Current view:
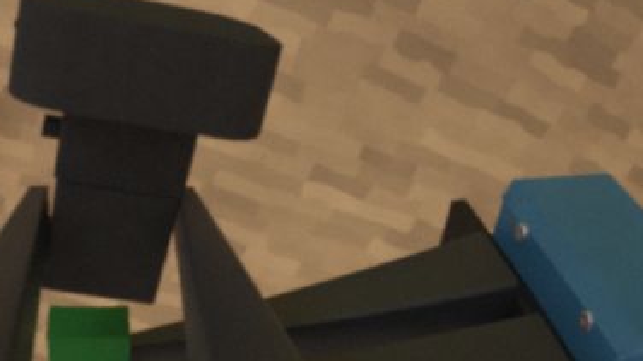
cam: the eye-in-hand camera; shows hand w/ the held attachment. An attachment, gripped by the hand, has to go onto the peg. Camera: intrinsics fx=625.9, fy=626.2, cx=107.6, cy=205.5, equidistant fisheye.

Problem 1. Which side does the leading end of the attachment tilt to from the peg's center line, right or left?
Left
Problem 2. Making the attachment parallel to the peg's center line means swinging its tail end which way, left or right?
Left
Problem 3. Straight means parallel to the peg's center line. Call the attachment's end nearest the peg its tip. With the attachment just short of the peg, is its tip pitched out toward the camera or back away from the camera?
Out toward the camera
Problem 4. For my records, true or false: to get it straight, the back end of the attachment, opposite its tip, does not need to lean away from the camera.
True
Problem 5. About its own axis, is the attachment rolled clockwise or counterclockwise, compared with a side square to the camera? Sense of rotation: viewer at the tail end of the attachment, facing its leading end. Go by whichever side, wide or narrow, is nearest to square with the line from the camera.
Counterclockwise
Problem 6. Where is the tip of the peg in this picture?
(88, 321)
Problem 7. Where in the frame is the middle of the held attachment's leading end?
(98, 278)
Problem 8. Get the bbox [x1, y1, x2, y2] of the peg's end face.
[45, 305, 130, 337]
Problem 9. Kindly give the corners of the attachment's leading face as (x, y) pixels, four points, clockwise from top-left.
(45, 251), (150, 267), (155, 306), (39, 289)
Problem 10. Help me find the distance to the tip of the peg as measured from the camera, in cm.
13.3 cm
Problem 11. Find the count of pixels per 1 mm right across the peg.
4.7
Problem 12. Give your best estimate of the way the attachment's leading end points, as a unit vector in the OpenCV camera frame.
[-0.17, 0.89, 0.43]
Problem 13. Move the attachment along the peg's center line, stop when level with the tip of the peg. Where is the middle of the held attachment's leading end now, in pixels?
(98, 318)
